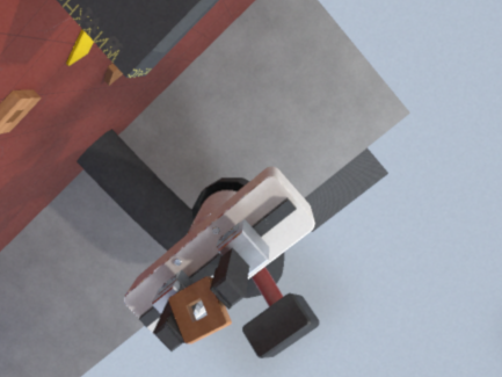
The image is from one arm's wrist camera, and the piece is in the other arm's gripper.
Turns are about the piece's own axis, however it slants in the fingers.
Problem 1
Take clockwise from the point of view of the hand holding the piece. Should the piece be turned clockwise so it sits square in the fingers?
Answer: Yes
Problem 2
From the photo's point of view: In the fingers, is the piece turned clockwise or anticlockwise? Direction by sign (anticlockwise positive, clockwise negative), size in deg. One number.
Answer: -8.9
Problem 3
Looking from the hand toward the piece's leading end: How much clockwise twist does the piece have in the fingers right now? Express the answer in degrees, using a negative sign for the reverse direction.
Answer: -8.9
